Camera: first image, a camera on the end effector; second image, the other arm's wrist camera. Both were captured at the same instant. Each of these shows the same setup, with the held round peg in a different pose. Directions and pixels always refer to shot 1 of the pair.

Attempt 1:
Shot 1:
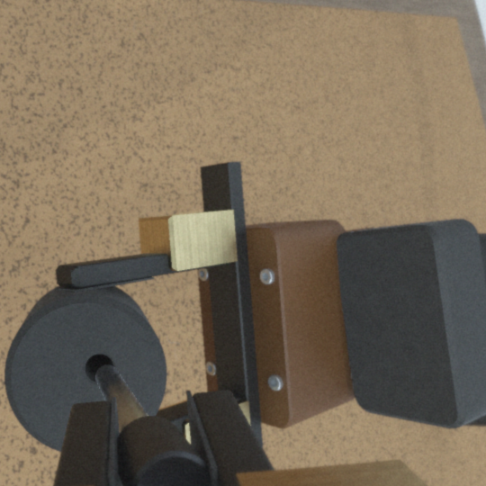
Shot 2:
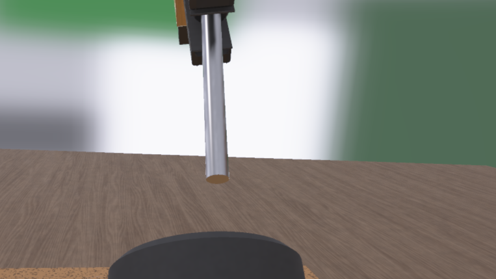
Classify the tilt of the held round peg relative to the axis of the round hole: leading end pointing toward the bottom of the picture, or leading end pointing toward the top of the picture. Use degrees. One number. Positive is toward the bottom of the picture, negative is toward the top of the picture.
3
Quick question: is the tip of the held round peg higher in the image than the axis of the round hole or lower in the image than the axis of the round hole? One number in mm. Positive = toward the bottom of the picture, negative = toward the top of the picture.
-2.8

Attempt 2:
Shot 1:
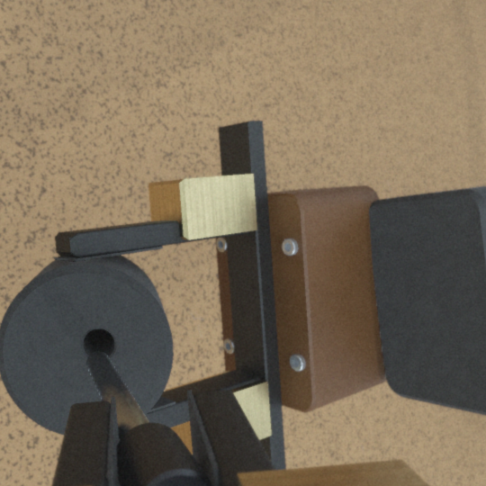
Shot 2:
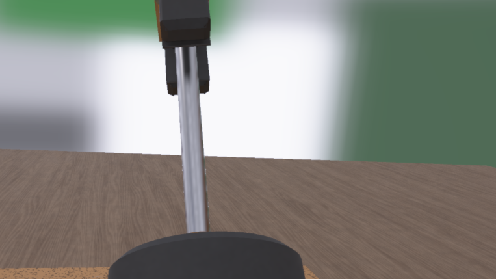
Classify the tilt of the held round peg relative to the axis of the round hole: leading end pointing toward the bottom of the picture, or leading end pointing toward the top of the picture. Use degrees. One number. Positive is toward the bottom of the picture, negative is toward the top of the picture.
1
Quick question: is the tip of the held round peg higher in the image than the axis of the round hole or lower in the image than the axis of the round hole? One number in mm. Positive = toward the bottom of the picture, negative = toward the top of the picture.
2.6

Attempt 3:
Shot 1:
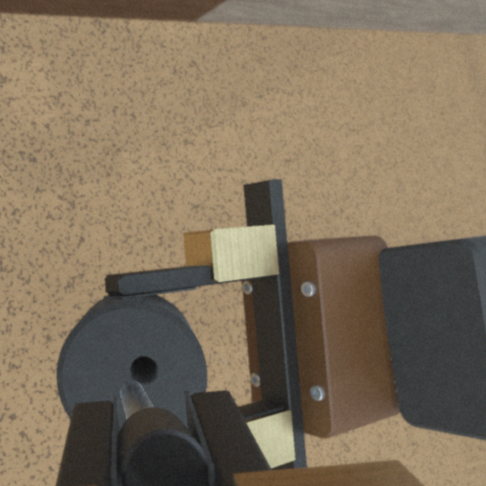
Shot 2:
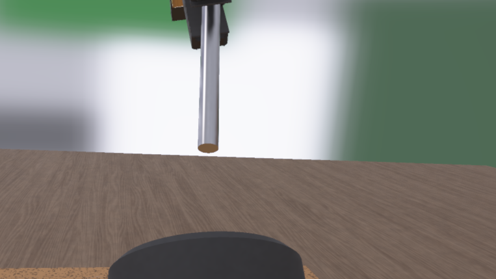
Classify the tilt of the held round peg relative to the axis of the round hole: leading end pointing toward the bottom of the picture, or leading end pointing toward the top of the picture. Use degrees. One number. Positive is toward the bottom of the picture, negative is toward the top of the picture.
6
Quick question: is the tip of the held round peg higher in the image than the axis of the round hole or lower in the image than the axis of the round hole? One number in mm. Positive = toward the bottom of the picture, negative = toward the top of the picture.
-1.2

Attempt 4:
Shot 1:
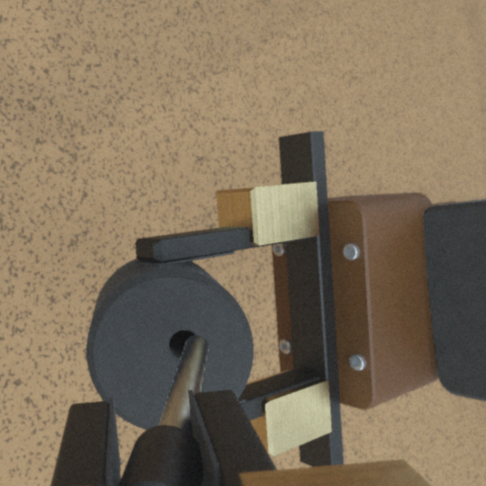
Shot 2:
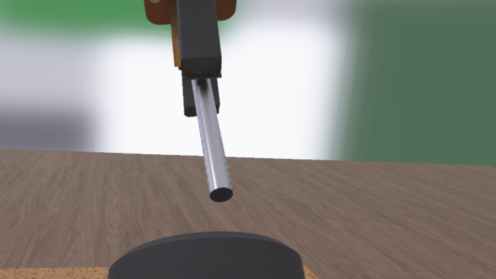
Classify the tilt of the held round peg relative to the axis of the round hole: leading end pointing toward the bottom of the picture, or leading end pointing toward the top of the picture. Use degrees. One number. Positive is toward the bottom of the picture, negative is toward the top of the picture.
-3
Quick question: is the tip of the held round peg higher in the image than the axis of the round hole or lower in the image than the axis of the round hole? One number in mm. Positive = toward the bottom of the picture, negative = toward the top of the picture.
-3.3
